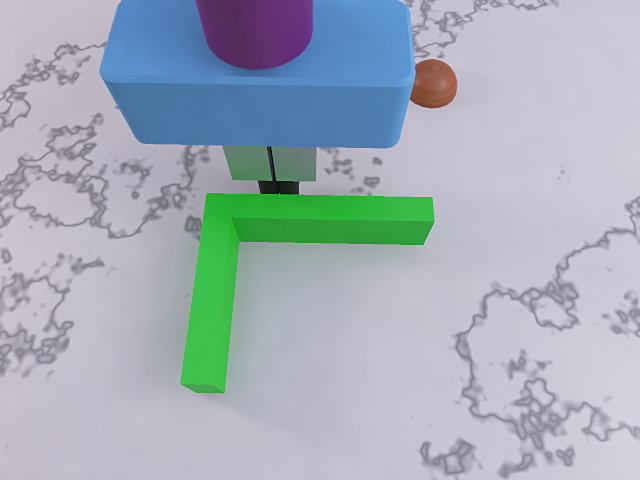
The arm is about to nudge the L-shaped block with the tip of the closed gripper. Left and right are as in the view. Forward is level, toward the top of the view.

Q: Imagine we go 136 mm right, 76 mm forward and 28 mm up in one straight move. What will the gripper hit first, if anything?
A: Nothing
